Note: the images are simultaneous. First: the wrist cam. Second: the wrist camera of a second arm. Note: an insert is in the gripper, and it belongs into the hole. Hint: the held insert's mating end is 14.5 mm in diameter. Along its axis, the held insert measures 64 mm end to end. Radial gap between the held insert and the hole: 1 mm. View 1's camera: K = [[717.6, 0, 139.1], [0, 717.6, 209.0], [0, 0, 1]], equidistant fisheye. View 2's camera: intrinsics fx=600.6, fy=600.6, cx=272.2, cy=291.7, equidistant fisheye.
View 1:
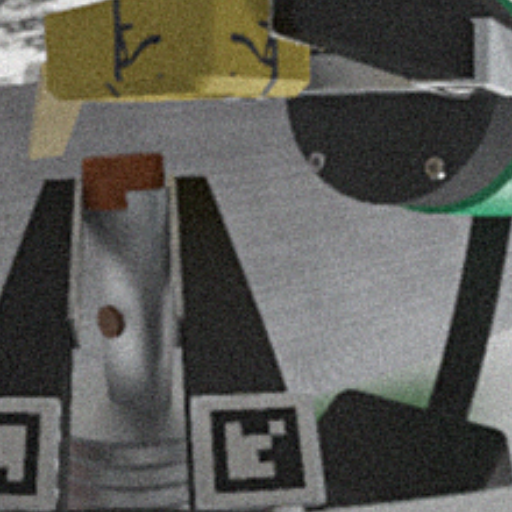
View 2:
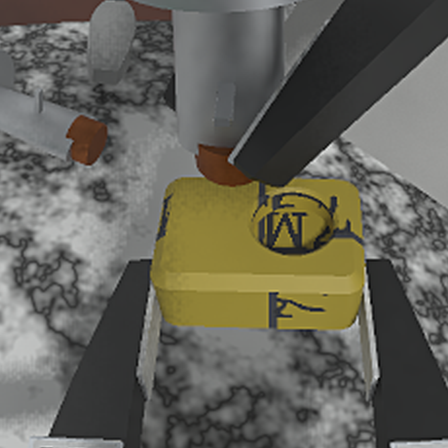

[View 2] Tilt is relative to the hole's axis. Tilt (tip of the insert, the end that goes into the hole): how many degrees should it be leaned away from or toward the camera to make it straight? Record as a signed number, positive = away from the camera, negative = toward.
-2°

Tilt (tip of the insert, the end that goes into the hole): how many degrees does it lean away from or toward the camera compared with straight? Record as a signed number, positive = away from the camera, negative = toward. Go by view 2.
2°

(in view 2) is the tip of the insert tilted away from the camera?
yes

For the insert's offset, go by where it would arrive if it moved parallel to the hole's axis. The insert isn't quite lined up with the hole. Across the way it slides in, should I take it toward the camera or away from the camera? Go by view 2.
toward

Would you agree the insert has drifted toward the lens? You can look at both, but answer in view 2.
No

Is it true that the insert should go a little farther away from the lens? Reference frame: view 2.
No

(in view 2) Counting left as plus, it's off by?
11.5 mm

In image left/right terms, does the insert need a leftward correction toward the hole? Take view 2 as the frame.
No

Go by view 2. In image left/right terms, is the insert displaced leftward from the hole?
Yes
